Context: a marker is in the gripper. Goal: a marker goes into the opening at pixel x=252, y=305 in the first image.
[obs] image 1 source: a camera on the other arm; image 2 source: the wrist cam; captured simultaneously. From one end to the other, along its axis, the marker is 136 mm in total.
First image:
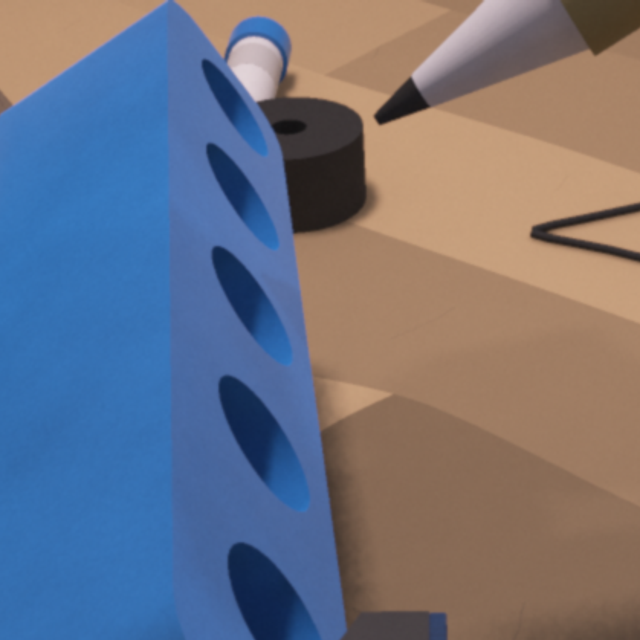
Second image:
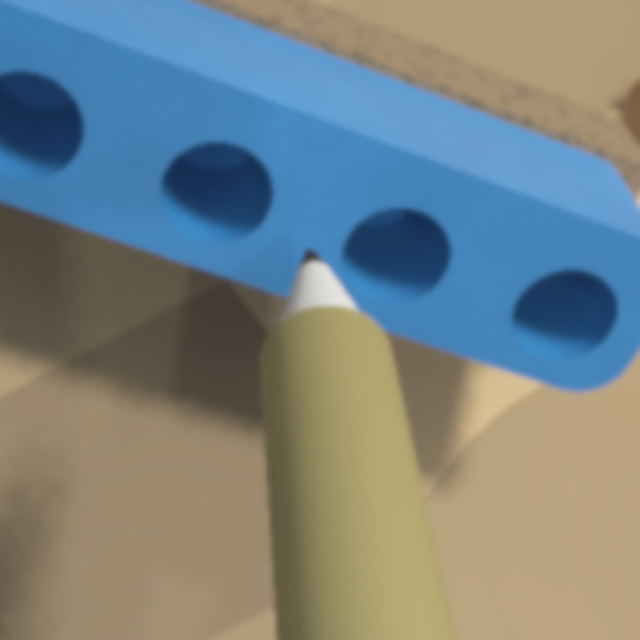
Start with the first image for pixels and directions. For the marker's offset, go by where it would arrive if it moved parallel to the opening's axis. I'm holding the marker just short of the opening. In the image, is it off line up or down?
up

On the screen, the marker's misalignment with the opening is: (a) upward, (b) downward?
(a) upward

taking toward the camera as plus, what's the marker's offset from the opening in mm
-7.8 mm

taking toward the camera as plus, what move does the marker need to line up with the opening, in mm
+7.8 mm

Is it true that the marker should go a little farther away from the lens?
No
